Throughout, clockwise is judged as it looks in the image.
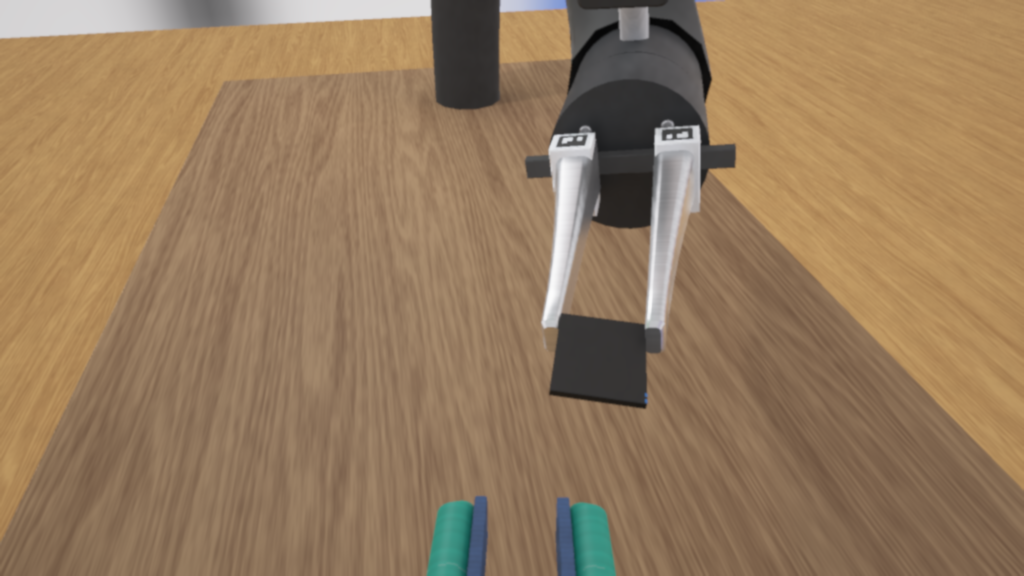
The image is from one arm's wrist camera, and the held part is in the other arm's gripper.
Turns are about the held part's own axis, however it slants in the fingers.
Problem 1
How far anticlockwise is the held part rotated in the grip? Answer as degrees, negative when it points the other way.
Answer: -12
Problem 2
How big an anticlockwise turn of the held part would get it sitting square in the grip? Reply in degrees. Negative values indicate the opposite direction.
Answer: 12
